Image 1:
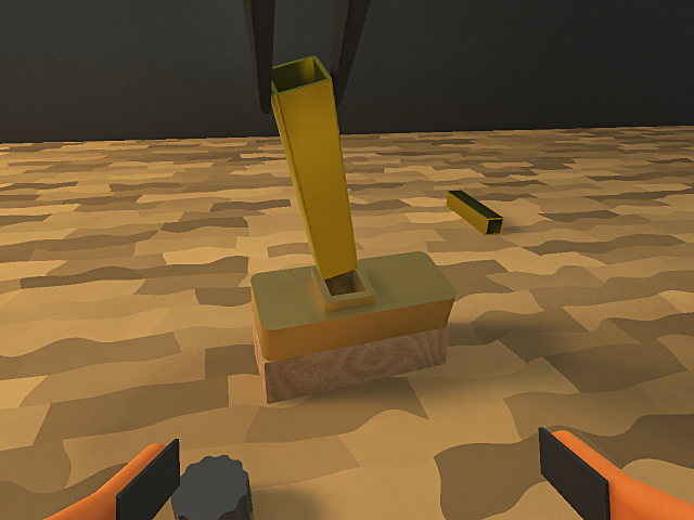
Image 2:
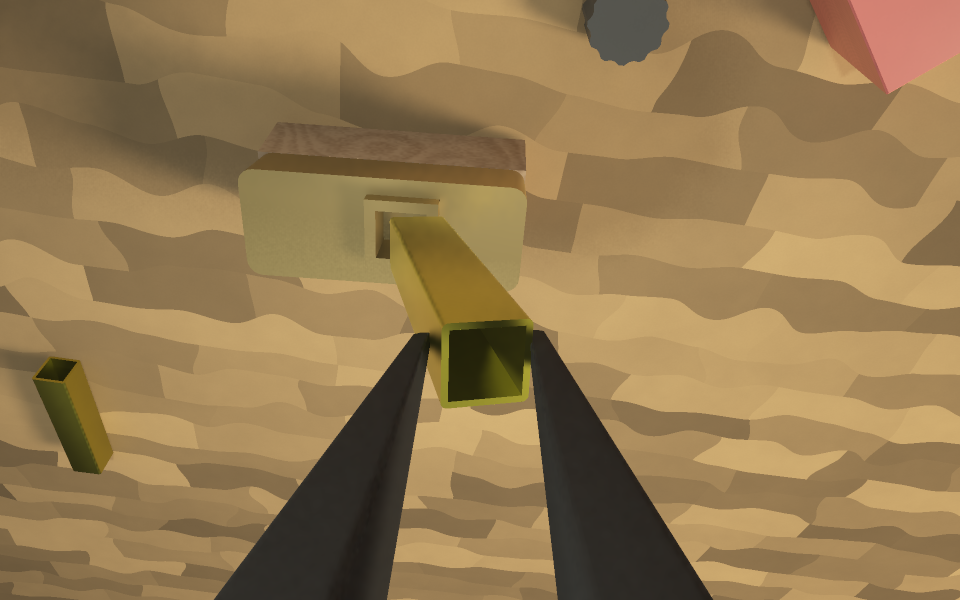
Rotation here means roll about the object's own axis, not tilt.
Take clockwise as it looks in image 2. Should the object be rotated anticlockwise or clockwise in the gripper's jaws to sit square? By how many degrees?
anticlockwise, 4 deg
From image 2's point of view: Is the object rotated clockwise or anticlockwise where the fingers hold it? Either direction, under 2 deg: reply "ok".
clockwise
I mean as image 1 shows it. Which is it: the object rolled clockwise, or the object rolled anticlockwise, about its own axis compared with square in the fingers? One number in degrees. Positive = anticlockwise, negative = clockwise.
-4
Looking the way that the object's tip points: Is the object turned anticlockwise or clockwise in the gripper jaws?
clockwise
